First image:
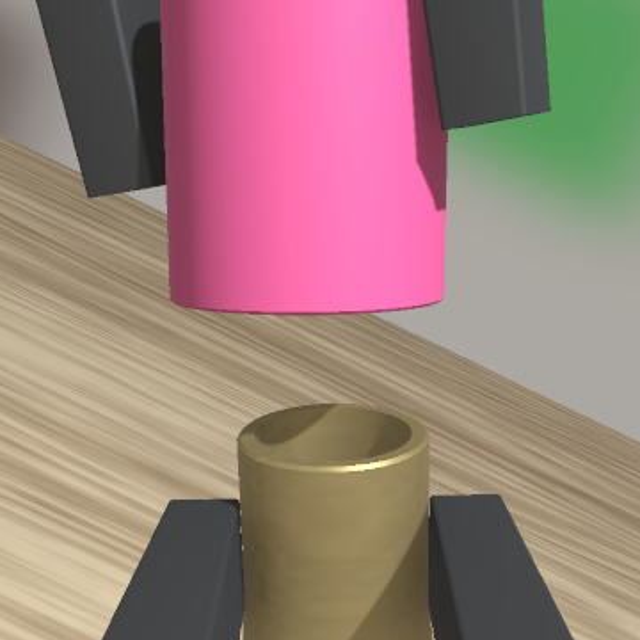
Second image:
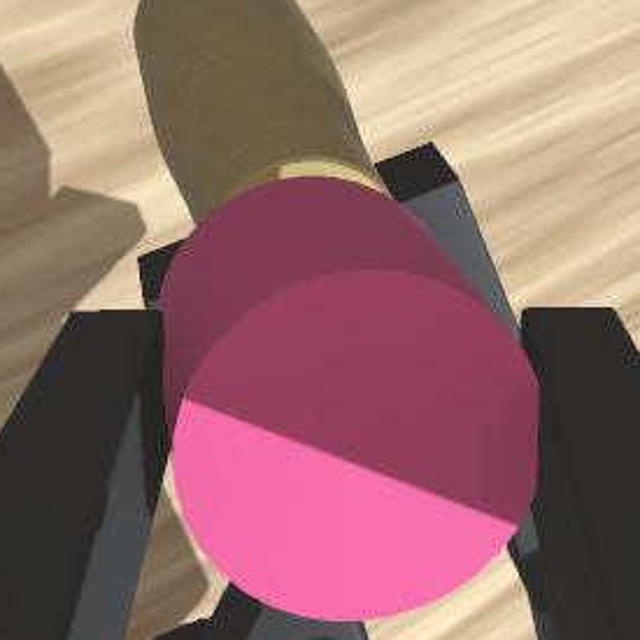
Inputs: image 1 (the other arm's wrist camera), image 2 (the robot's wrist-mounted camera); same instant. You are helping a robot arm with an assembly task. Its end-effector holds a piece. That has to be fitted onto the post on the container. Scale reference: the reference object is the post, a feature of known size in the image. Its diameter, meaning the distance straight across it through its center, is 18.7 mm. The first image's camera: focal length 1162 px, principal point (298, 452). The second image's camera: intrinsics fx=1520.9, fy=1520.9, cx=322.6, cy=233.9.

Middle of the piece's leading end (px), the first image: (306, 298)
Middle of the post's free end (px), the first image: (332, 432)
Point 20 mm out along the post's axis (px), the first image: (328, 225)
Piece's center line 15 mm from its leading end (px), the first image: (306, 131)
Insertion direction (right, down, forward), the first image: [0.03, 0.93, 0.36]
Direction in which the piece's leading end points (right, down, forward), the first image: [0.01, 0.97, 0.24]
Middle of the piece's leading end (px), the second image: (307, 322)
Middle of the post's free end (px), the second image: (307, 253)
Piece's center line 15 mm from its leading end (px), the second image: (335, 387)
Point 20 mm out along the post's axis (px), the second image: (347, 352)
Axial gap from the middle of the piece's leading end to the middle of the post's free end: 13.2 mm
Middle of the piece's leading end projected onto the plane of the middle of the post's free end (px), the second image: (284, 260)
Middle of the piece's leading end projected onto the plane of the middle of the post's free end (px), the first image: (310, 432)
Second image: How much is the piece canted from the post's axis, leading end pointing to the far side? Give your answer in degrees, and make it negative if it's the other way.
+7
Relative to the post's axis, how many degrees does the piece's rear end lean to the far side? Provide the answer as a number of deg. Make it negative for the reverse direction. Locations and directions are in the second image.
-7
